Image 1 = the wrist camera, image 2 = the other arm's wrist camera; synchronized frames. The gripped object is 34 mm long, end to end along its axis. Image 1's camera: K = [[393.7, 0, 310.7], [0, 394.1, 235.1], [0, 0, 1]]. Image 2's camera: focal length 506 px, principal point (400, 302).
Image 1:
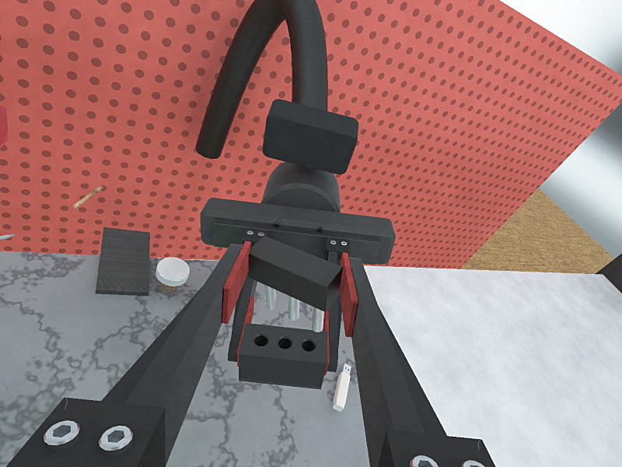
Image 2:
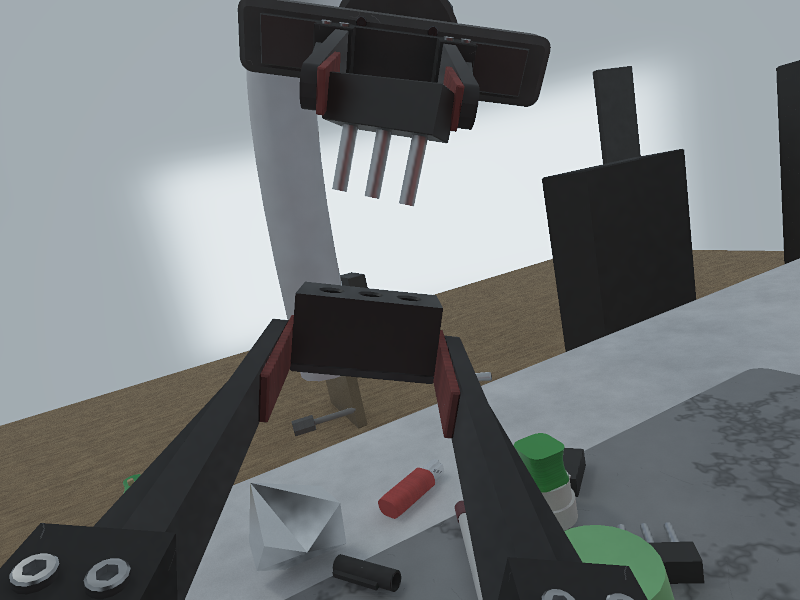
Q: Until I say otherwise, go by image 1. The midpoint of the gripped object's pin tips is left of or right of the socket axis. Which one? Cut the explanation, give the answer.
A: Right
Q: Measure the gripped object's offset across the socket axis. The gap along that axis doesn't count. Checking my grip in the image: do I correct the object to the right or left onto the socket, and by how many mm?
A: Left, 3 mm
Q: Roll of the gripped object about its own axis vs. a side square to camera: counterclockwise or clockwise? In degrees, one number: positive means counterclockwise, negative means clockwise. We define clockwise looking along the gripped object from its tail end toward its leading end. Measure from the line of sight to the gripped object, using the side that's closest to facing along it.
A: -32
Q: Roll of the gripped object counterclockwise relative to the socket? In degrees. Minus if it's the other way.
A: -27
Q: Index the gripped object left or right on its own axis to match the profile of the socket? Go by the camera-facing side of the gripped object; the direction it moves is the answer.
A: Right
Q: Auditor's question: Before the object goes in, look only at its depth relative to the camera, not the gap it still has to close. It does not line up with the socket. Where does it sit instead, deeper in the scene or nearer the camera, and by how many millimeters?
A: Nearer the camera, 7 mm
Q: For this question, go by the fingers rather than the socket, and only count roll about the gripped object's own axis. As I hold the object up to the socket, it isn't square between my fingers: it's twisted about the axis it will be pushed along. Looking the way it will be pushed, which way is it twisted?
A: Clockwise
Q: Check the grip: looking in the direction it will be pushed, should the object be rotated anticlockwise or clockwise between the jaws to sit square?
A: It should be rotated anticlockwise between the jaws.
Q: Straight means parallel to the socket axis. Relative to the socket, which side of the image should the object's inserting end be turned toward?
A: Left
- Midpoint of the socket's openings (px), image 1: (284, 342)
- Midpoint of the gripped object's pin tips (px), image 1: (293, 316)
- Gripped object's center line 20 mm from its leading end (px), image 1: (293, 284)
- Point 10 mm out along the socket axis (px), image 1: (286, 329)
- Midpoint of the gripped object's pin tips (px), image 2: (371, 197)
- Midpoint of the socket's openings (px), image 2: (370, 294)
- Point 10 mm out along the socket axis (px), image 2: (373, 262)
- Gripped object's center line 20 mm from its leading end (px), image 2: (384, 131)
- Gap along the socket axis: 29 mm
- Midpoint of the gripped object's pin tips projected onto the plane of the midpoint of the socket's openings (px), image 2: (362, 288)
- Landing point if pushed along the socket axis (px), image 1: (288, 355)
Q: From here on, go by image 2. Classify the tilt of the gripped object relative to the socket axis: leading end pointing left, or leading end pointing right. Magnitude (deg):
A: 5 degrees left
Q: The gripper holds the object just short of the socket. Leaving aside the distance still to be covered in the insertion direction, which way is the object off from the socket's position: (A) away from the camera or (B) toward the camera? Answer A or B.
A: A
